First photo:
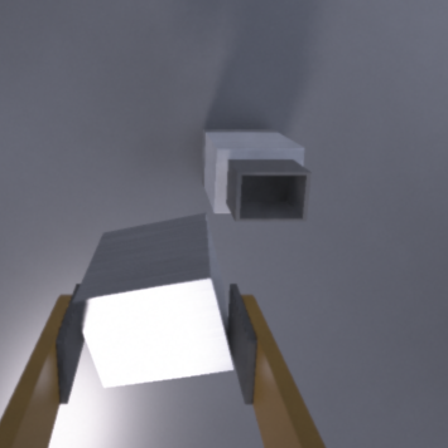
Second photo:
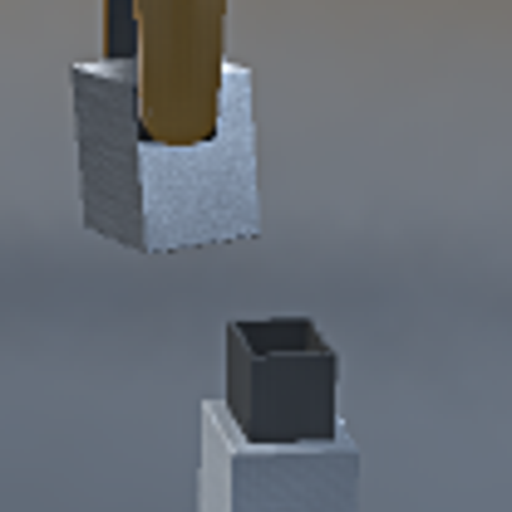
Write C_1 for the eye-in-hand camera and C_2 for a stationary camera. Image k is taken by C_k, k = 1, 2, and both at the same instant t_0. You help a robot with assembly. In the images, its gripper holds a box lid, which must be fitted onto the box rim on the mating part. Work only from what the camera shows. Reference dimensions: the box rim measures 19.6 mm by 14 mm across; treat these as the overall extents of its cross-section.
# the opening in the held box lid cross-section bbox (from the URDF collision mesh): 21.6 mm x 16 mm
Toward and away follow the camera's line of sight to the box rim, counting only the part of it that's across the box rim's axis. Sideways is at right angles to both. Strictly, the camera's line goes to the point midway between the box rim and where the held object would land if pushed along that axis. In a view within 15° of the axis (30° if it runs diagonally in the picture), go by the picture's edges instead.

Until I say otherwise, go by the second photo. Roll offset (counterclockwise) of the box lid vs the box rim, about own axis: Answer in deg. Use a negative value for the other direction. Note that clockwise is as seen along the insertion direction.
14

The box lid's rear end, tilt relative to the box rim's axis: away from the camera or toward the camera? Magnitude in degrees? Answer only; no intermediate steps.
away, 4°

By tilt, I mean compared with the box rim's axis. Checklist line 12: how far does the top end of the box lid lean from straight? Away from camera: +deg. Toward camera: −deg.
4°

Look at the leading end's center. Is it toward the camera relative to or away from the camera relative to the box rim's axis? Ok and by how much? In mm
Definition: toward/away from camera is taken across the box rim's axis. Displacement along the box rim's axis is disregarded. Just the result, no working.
away, 26.2 mm

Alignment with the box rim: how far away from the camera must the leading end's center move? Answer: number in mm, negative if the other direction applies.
-26.2

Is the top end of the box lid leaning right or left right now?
Left

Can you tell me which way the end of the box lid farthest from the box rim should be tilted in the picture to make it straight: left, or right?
Right

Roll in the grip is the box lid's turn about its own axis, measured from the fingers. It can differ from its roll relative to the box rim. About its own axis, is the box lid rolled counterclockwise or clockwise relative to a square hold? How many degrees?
counterclockwise, 15°
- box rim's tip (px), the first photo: (272, 197)
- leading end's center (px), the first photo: (164, 258)
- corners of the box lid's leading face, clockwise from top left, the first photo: (103, 232), (206, 211), (223, 283), (125, 299)
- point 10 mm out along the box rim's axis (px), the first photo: (283, 210)
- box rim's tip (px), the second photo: (281, 336)
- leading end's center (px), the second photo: (171, 231)
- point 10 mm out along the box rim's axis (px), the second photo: (283, 278)
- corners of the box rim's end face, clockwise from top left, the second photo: (227, 319), (310, 316), (336, 354), (251, 357)
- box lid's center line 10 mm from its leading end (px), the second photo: (166, 174)
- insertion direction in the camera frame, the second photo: [-0.02, 0.93, 0.38]
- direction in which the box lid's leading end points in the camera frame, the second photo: [0.07, 0.95, 0.31]
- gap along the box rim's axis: 9.7 mm
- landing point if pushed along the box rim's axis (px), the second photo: (170, 285)
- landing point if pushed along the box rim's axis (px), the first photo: (163, 242)

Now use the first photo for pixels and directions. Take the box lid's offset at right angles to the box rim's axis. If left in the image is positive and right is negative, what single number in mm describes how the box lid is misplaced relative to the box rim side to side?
+32.2 mm

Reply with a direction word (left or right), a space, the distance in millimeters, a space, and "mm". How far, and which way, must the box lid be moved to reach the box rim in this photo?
right 32.2 mm
